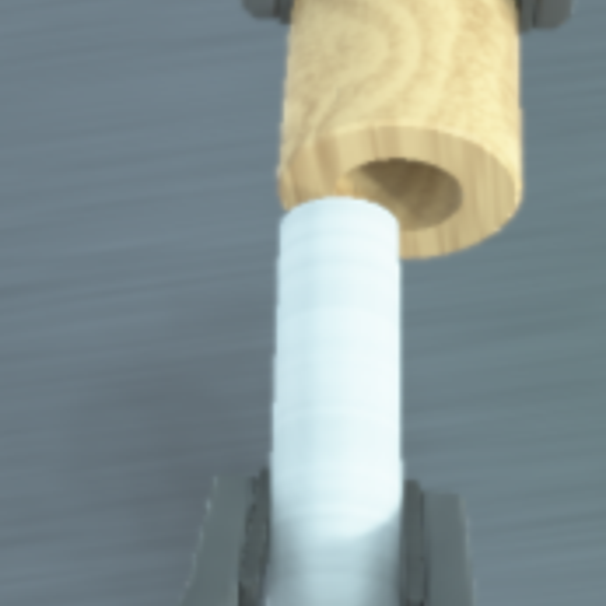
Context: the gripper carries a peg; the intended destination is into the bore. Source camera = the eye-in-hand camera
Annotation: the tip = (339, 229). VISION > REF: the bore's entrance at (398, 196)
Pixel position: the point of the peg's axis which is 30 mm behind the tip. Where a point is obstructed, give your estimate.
(334, 595)
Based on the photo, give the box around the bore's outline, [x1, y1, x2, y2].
[333, 158, 463, 231]
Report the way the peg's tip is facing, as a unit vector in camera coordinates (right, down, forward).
[0.07, -0.85, 0.52]
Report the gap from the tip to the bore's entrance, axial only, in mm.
3 mm
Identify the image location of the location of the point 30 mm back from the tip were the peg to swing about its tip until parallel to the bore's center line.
(320, 588)
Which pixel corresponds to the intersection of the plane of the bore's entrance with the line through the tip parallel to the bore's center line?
(340, 193)
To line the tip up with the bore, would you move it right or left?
right
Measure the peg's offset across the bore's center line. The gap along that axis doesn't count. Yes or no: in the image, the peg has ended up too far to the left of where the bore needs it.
Yes
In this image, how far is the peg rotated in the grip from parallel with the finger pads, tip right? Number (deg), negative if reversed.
-3
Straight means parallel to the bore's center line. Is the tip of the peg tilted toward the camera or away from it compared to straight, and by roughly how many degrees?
Toward the camera, 2°
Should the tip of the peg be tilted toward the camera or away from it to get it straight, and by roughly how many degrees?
Away from the camera, 2°
